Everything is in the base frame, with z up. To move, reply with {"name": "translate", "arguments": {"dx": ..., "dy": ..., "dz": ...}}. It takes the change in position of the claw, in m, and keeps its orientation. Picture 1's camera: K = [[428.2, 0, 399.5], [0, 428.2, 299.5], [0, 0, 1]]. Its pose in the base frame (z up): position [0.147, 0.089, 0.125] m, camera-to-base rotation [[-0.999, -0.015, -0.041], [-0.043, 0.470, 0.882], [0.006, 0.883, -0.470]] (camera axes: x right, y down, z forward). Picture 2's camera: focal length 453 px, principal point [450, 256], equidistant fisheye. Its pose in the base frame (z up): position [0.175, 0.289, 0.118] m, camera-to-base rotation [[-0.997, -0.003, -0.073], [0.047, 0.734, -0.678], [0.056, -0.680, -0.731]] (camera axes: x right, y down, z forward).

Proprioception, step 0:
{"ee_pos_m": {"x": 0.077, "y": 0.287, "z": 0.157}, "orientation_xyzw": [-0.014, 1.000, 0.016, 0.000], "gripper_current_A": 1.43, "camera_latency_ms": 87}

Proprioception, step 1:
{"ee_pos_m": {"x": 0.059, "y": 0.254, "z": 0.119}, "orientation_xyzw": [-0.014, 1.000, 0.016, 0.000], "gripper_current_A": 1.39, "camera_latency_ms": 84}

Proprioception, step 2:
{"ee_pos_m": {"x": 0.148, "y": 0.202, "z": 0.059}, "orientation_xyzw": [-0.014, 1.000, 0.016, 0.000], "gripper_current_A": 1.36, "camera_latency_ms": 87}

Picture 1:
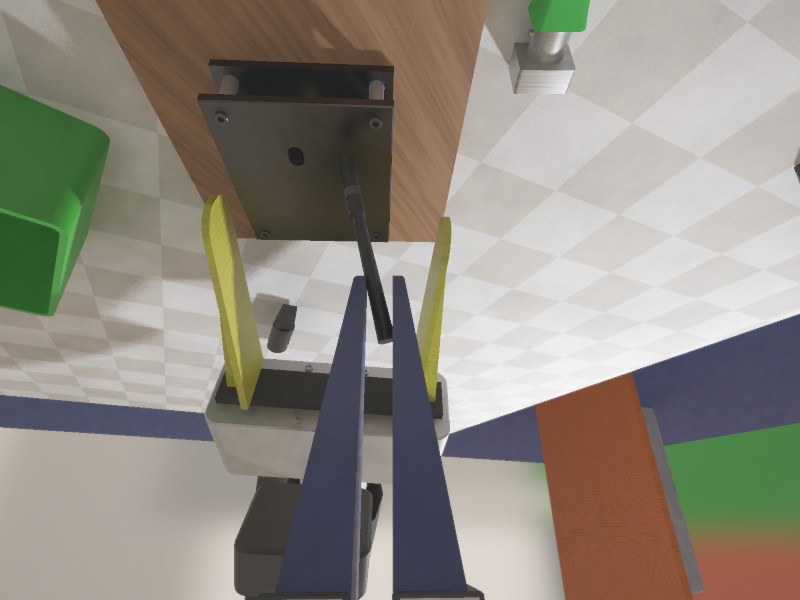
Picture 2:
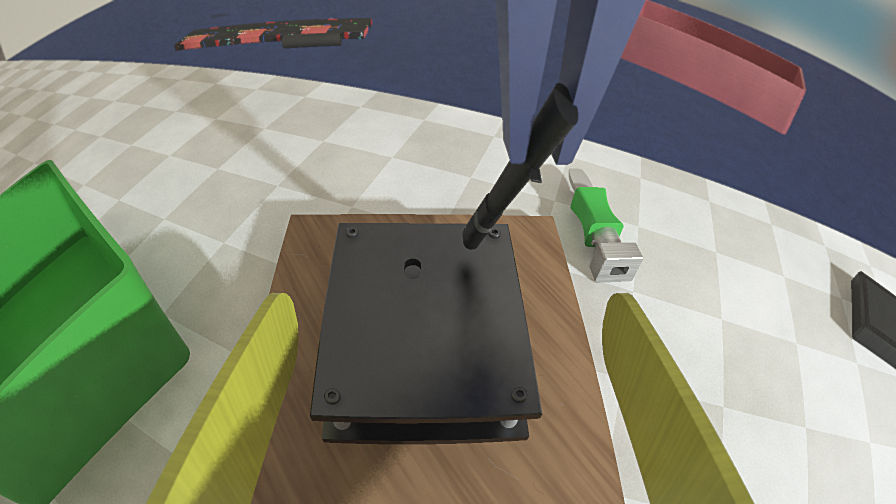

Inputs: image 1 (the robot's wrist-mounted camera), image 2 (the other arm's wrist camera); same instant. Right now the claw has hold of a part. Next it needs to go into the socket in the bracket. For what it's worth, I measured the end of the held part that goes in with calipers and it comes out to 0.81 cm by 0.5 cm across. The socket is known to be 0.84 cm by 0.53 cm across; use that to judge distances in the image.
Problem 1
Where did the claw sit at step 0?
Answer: {"x": 0.077, "y": 0.287, "z": 0.157}
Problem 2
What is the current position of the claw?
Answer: {"x": 0.148, "y": 0.202, "z": 0.059}
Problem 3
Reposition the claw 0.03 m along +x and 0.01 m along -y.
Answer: {"name": "translate", "arguments": {"dx": 0.030, "dy": -0.010, "dz": 0.000}}
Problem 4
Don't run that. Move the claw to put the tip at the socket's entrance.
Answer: {"name": "translate", "arguments": {"dx": 0.018, "dy": 0.006, "dz": -0.007}}
